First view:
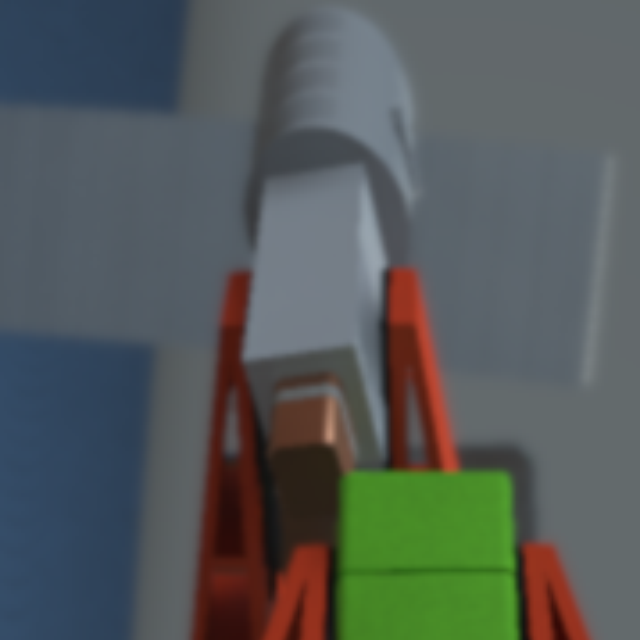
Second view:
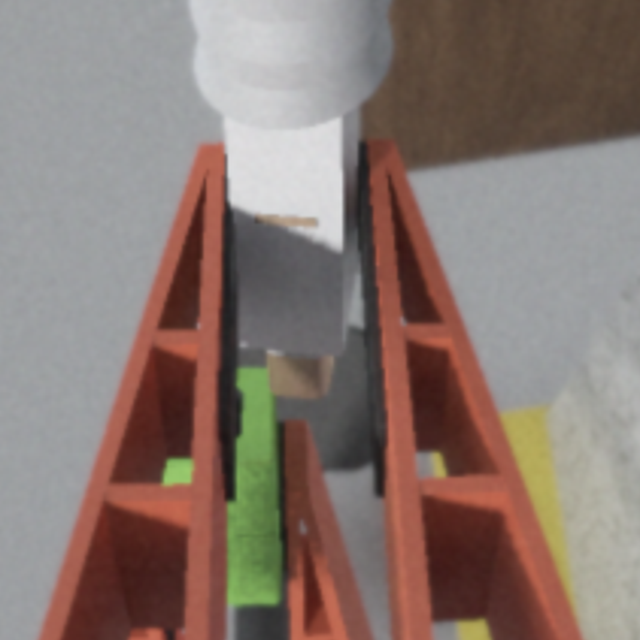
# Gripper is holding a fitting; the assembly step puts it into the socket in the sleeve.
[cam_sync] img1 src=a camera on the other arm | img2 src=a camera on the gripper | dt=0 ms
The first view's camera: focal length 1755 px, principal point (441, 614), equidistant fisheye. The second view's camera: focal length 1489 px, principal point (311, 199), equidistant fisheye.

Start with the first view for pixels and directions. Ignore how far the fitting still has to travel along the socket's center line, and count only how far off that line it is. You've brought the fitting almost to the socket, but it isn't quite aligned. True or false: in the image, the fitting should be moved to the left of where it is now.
False
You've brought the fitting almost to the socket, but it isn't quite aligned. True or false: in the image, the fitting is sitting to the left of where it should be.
True
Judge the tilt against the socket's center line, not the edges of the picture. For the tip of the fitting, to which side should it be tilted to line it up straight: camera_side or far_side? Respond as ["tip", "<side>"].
["tip", "far_side"]
